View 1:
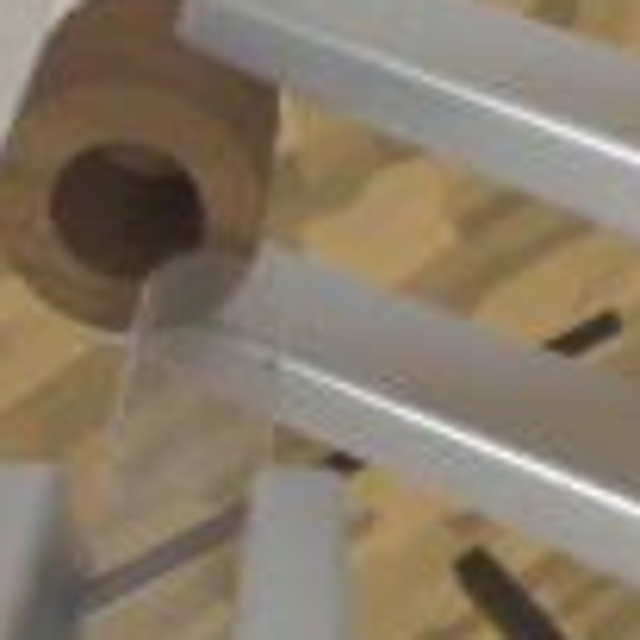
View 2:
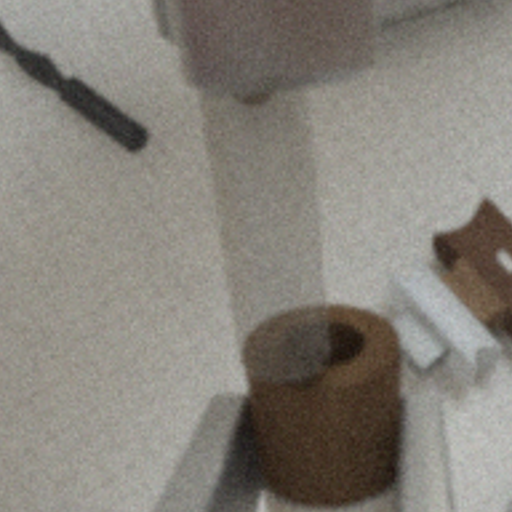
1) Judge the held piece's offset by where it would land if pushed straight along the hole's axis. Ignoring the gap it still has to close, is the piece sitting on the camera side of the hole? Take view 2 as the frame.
Yes

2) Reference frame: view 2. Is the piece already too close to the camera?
Yes

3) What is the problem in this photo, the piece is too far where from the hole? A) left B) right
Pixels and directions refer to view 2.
A

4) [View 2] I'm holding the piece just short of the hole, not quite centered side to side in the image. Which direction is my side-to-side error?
Leftward.

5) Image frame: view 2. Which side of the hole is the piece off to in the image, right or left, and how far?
Left, 4.5 mm
